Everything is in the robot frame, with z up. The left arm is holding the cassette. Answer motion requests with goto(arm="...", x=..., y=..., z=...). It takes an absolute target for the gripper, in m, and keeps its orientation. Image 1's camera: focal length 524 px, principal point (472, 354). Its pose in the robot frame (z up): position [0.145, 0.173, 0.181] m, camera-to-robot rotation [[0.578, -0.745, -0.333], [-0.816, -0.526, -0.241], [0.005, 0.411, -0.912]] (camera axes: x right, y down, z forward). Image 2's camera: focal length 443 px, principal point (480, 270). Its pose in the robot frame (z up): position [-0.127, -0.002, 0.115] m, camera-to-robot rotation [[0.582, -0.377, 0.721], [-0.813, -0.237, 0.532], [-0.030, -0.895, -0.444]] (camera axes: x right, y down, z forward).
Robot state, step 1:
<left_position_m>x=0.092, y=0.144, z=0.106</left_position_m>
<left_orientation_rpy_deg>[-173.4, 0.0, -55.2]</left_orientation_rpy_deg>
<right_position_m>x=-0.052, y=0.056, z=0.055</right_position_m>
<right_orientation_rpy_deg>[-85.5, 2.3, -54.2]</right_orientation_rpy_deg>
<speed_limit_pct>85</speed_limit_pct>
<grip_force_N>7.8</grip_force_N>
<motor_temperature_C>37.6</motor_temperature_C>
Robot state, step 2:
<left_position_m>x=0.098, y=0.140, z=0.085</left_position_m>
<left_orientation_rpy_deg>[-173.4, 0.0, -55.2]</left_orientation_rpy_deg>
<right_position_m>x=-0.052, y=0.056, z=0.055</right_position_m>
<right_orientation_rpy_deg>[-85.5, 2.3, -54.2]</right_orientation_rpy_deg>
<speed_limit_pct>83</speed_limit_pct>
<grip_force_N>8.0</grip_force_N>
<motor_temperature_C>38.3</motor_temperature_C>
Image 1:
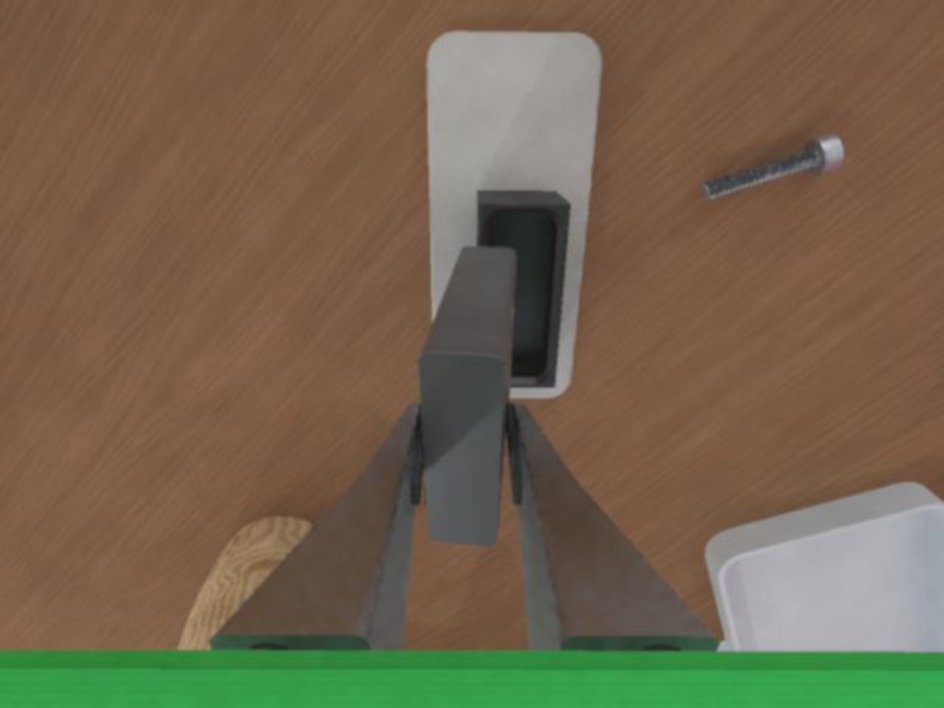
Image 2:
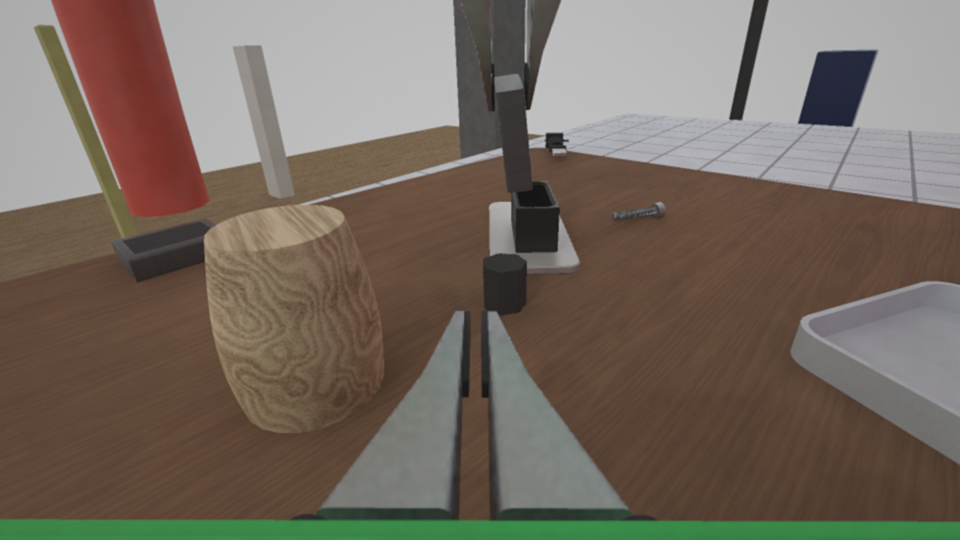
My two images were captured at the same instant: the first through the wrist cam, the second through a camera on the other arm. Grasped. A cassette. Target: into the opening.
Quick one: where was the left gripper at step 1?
x=0.092, y=0.144, z=0.106
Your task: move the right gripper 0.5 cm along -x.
goto(arm="right", x=-0.057, y=0.056, z=0.055)
